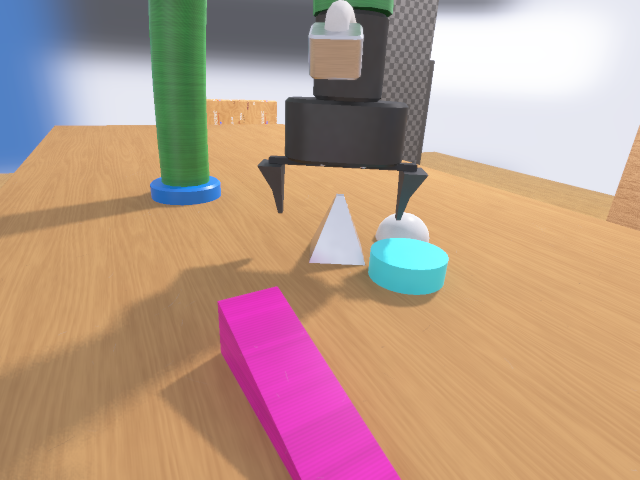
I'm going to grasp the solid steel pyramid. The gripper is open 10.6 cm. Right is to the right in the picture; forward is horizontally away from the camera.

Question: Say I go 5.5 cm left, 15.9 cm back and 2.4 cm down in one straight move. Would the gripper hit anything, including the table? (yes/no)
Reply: no
